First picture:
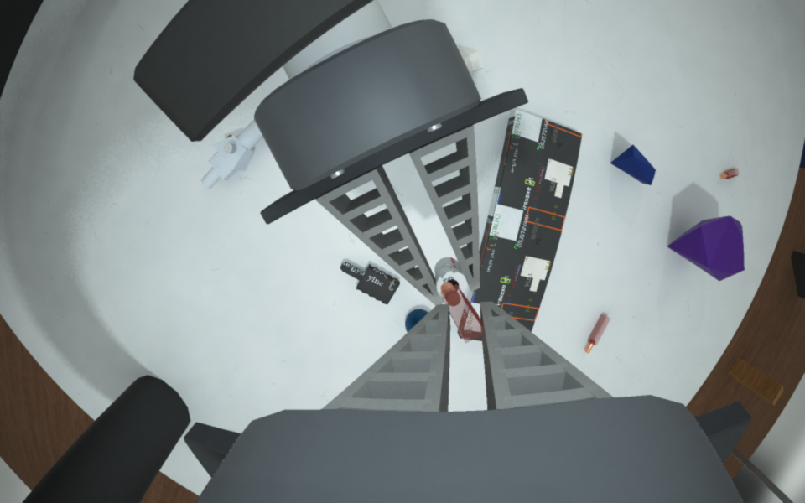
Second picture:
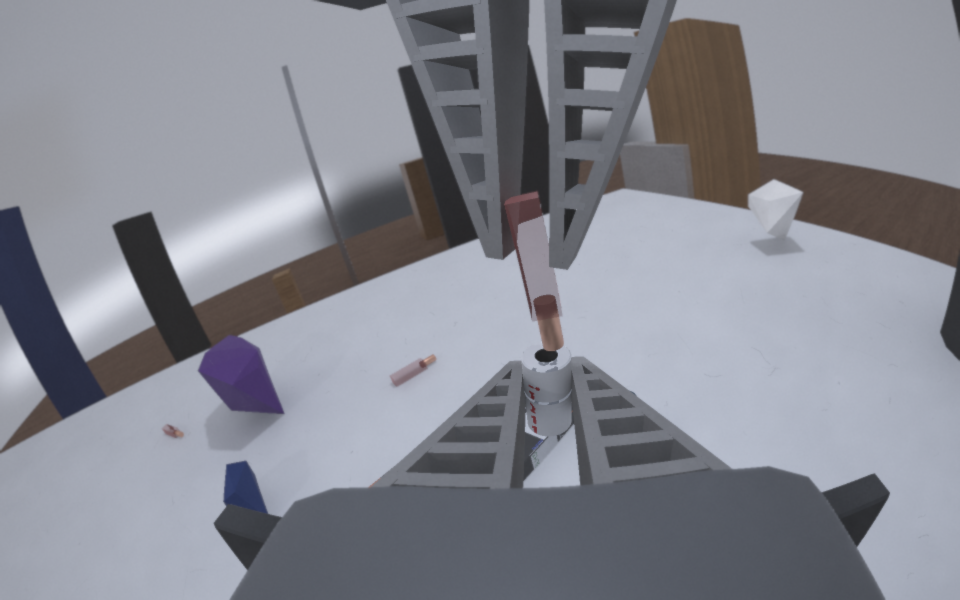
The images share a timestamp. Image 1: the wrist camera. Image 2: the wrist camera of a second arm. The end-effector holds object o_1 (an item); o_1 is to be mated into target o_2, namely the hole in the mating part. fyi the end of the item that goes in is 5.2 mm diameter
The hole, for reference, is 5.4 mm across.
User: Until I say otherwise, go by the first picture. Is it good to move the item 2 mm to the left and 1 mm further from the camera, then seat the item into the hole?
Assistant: Not yet. That move goes the wrong way. Tilt the item's back end 8° to the left and 3° nearer to the camera, pivoting on its tip. Move the item 2 mm to the right and 1 mm further from the camera. Then push it straight in.
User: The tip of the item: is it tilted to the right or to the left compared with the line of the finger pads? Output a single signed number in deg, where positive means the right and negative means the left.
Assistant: -14
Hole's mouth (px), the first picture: (451, 286)
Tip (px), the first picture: (446, 287)
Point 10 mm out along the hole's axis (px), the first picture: (454, 295)
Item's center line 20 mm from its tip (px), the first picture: (459, 308)
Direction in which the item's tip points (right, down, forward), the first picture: [-0.09, -0.24, 0.97]
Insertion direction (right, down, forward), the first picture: [0.05, -0.23, 0.97]
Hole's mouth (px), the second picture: (546, 355)
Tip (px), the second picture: (553, 345)
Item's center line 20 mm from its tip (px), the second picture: (537, 267)
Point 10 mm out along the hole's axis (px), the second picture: (544, 320)
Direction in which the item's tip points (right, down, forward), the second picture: [0.25, 0.89, 0.39]
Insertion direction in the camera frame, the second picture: [0.14, 0.87, 0.47]
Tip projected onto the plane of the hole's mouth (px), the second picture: (554, 358)
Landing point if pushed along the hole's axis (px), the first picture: (446, 284)
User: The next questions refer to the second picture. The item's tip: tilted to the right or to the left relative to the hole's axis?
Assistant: Right
